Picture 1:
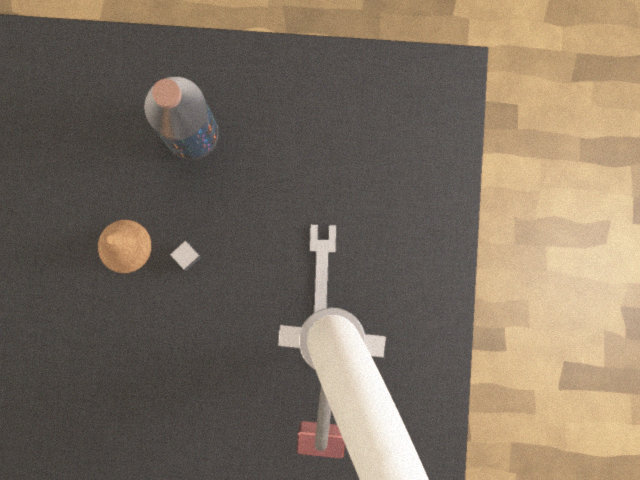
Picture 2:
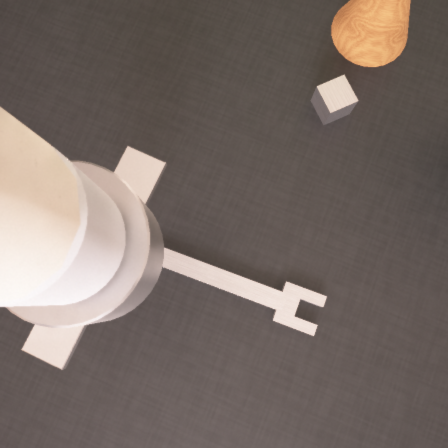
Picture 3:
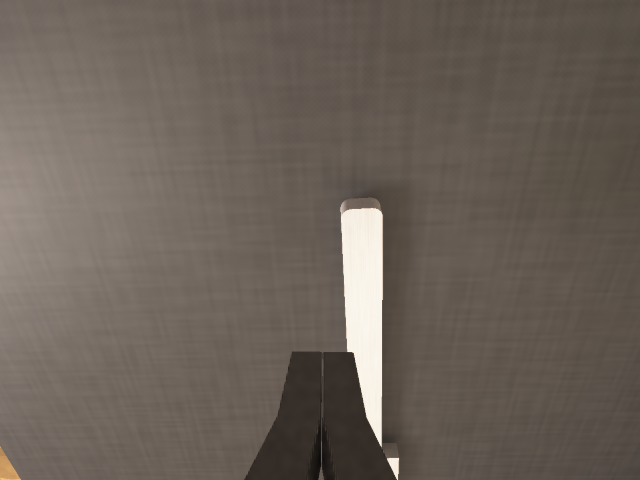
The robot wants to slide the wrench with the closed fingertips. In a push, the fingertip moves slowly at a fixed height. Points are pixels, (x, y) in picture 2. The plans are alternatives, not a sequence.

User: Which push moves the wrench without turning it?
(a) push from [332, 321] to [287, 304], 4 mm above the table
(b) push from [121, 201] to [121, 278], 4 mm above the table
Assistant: (a)

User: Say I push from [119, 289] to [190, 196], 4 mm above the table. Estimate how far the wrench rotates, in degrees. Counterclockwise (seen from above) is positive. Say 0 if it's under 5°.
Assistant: -39

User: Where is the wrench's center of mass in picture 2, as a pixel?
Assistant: [224, 280]
